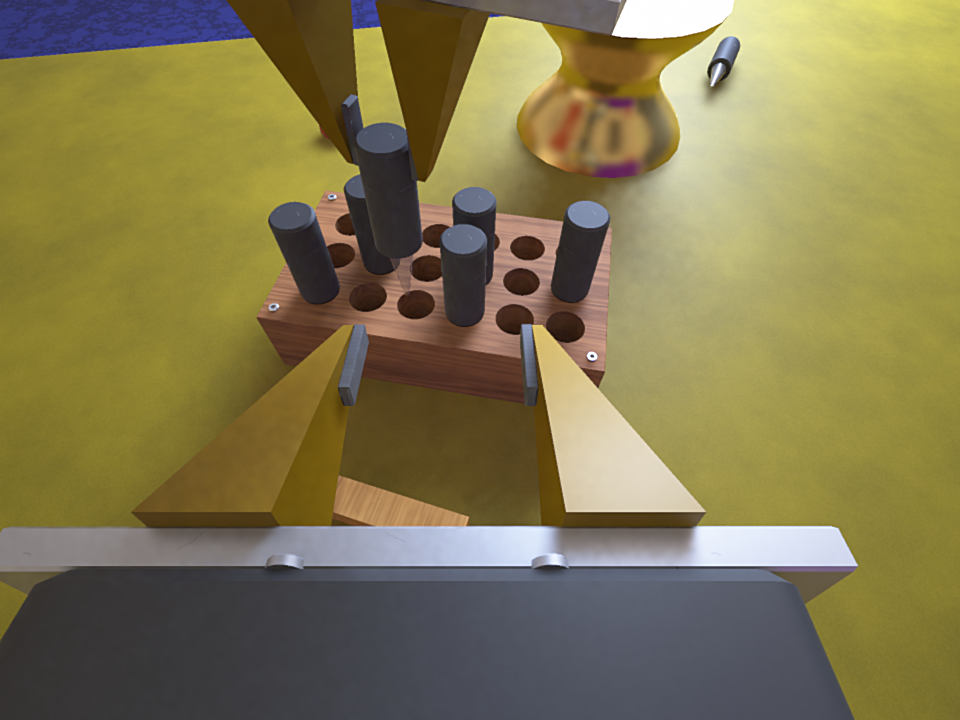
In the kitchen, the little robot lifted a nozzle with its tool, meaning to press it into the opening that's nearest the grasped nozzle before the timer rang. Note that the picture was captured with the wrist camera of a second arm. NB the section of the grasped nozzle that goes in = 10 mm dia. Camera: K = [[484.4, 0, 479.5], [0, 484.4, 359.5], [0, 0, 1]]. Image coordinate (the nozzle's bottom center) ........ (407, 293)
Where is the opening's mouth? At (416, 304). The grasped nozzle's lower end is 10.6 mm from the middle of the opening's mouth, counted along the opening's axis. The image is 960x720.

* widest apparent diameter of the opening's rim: 38 px
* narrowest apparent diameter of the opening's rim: 29 px
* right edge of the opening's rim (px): (434, 301)
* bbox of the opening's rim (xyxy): [396, 289, 435, 319]
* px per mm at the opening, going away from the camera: 1.9
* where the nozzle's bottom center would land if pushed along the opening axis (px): (410, 310)
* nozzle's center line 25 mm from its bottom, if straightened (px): (398, 246)

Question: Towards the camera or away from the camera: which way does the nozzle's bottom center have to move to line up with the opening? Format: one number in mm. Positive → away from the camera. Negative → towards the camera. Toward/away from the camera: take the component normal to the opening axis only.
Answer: 3

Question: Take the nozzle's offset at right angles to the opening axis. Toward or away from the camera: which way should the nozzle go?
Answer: Away from the camera

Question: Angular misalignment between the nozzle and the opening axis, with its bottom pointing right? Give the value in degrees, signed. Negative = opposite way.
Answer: -1

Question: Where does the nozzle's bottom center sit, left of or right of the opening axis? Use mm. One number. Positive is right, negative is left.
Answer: -3

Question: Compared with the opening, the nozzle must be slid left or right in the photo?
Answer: Right

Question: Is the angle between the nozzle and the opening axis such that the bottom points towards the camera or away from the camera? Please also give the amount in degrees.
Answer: 0°
